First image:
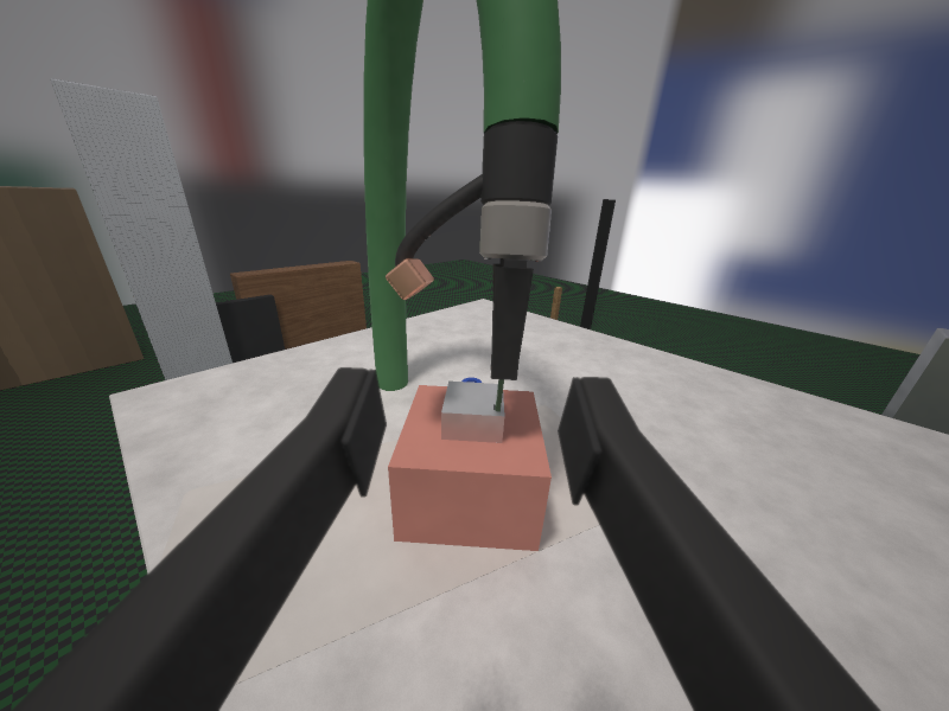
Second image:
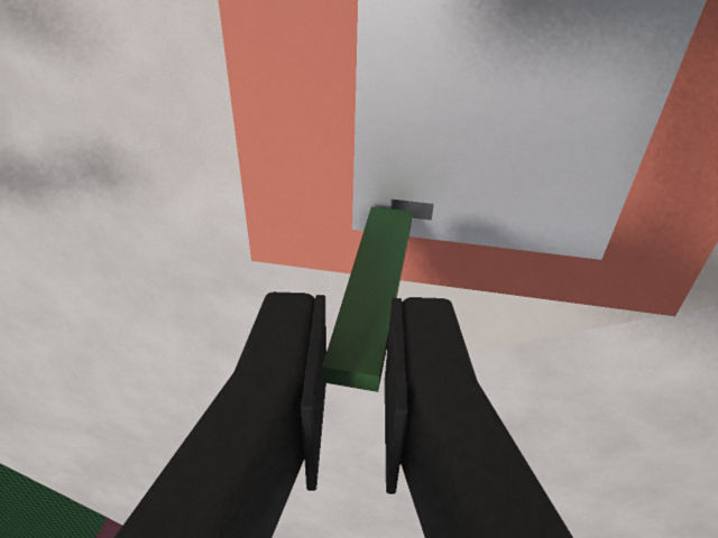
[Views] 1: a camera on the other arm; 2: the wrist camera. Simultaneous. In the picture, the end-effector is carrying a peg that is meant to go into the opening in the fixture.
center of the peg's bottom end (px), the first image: (497, 408)
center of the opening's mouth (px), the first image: (496, 407)
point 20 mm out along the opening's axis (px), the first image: (497, 389)
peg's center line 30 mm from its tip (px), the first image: (501, 380)
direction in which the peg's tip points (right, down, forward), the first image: [-0.07, 0.89, 0.44]
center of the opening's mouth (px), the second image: (411, 209)
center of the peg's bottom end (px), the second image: (391, 216)
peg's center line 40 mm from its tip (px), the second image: (359, 344)
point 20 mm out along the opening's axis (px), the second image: (402, 261)
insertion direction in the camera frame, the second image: [0.17, -0.62, 0.77]
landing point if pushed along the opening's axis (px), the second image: (392, 212)
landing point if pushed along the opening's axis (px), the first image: (497, 410)
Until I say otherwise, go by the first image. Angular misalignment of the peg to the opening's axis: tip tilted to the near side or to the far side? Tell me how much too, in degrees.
far side, 1.0°
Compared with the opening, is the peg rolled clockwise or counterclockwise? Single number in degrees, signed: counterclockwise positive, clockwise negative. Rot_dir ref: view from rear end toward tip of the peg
0.0
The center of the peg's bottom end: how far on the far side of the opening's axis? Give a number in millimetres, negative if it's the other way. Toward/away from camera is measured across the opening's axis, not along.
-4.4
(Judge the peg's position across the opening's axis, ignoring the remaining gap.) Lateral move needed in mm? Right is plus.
-1.8 mm
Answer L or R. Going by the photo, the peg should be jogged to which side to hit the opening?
L
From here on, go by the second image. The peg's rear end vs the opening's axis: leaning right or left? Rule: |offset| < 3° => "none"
none
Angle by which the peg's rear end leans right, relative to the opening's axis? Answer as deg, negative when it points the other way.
-1.0
